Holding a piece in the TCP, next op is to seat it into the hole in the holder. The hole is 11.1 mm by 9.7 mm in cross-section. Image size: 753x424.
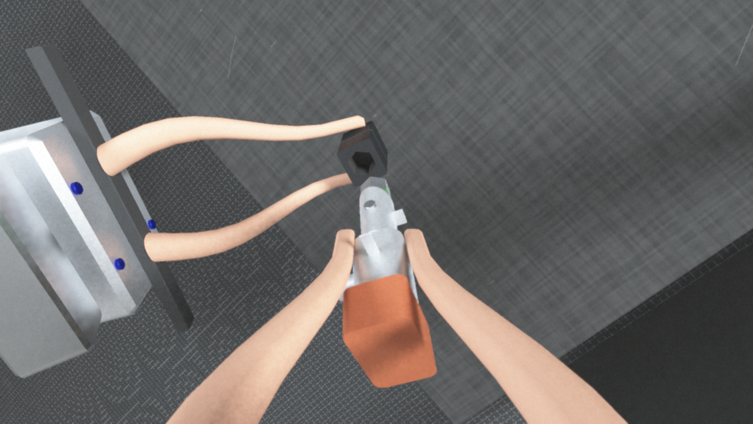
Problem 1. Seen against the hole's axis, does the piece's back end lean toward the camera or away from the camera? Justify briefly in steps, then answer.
Leading end at (375, 187)
50 mm back along its center line: (387, 310)
If it were straight, that would be at (367, 283)
The difference has a component of 26.8 px away from the camera
At about 3.42 px/mm, that's 26.8 / 3.42 = 7.8 mm
Its back end leans asin(7.8 / 50) = 9° that way, so its leading end points toward the camera
=> Away
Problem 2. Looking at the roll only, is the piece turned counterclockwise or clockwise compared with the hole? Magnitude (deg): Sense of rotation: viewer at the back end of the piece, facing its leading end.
Clockwise, 6°
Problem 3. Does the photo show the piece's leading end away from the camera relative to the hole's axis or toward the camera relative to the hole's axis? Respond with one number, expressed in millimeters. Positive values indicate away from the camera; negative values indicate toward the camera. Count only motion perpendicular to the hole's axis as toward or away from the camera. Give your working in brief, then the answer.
Leading end at (375, 187), hole at (362, 163)
Gap along the axis ≈ 30.4 mm
Pushed straight in, it lands at (377, 153)
Its miss has a component of 11.8 px toward the camera
Scale that way ≈ 2.4 px/mm
Offset = 11.8 / 2.4 = 4.9 mm
=> -4.9
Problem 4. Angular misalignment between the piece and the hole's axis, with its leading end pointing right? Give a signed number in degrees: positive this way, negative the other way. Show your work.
Leading end at (375, 187)
50 mm back along its center line: (387, 310)
If it were straight, that would be at (367, 283)
The difference has a component of 25.0 px right
At about 4.36 px/mm, that's 25.0 / 4.36 = 5.7 mm
Its back end leans asin(5.7 / 50) = 7° that way, so its leading end points left
=> -7
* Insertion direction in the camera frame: [0.04, -0.48, 0.87]
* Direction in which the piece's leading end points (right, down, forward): [-0.06, -0.62, 0.78]
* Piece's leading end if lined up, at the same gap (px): (356, 198)
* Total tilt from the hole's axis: 11°
